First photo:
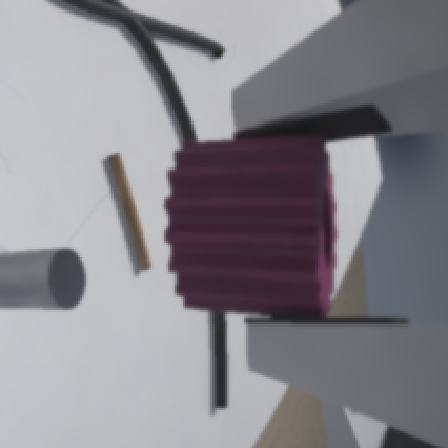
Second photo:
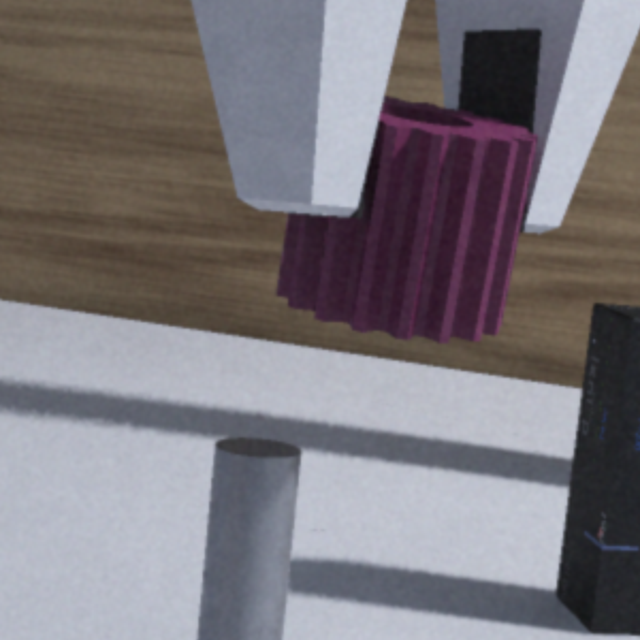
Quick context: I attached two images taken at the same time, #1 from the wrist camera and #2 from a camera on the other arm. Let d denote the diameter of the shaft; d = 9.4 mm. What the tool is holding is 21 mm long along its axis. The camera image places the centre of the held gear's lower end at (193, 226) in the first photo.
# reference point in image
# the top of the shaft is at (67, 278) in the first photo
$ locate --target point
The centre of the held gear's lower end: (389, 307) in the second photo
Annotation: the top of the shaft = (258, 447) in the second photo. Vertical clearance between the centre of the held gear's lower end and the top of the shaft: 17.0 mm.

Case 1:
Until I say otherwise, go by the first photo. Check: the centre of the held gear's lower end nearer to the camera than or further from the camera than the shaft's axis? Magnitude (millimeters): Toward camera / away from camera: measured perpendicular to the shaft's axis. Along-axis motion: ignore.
10.6 mm further
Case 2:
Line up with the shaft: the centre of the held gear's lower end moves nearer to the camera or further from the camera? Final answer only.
nearer
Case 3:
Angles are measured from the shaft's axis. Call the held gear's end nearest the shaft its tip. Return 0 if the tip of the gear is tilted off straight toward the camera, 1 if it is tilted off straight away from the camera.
0
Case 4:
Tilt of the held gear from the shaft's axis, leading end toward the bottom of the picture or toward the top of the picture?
up
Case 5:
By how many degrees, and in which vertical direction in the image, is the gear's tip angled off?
4° up
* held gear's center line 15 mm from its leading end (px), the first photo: (289, 227)
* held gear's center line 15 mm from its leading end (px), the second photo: (412, 169)
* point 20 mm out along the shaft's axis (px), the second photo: (276, 265)
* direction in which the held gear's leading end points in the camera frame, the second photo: [-0.18, 0.94, 0.28]
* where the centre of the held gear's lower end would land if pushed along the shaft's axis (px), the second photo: (372, 461)
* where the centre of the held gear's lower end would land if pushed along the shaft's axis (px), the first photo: (103, 233)
